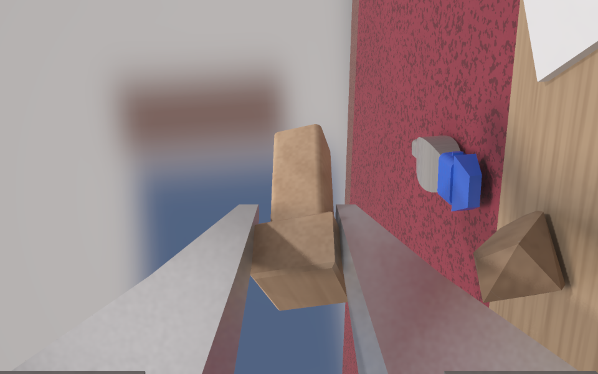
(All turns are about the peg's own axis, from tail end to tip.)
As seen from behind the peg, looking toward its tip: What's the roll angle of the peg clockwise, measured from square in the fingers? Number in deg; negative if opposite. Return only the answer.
-16.8
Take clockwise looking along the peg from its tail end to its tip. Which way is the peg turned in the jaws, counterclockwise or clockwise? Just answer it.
counterclockwise
